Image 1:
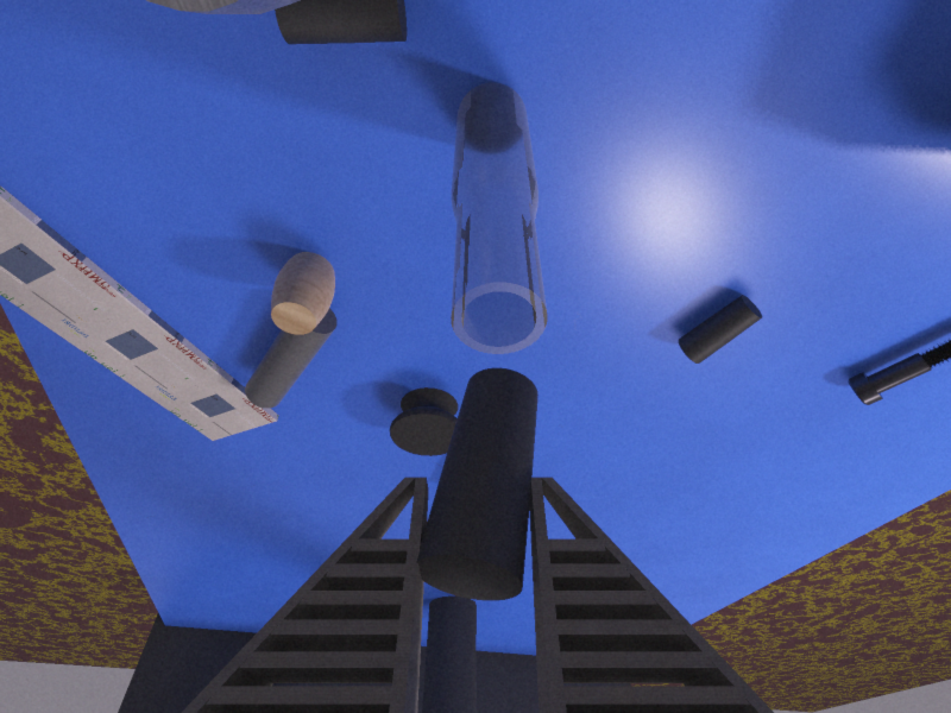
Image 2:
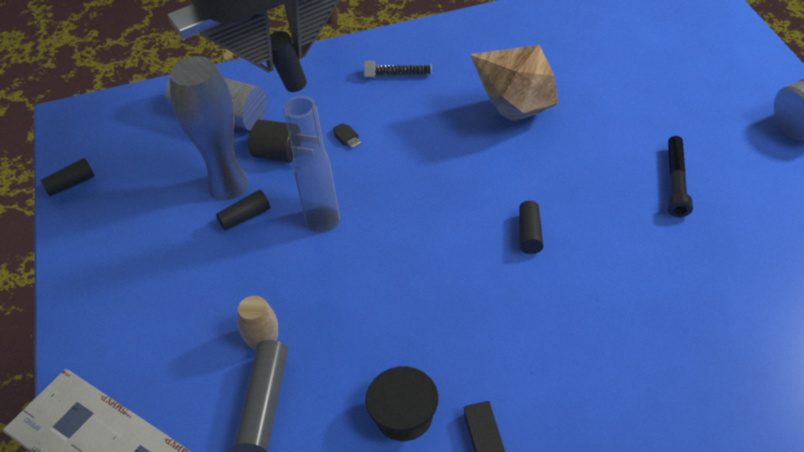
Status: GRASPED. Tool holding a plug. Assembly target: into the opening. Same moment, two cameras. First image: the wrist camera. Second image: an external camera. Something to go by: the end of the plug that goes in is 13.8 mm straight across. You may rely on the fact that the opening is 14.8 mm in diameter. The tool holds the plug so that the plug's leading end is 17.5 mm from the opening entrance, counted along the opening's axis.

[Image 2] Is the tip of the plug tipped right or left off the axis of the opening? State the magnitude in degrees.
9 deg right
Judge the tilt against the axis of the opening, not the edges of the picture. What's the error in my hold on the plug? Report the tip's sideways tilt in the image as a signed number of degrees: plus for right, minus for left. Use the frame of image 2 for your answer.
9°
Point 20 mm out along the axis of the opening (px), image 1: [501, 399]
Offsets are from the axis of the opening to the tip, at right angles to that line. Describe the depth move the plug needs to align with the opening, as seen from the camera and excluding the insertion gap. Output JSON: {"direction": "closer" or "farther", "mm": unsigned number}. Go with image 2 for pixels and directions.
{"direction": "farther", "mm": 1.1}
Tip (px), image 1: [502, 392]
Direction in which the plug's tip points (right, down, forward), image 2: [0.21, 0.58, 0.79]
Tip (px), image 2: [295, 84]
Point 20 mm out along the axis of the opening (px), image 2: [294, 79]
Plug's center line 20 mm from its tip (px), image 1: [483, 493]
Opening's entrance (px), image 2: [299, 106]
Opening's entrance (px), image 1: [499, 320]
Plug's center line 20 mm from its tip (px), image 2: [284, 58]
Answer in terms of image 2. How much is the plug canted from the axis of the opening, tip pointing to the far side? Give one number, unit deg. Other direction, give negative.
3
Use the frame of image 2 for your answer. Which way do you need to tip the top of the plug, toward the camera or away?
away
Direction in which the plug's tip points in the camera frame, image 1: [0.17, -0.71, 0.68]
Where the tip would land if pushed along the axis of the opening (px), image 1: [499, 325]
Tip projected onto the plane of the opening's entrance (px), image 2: [300, 107]
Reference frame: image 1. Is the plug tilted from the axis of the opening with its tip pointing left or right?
Right
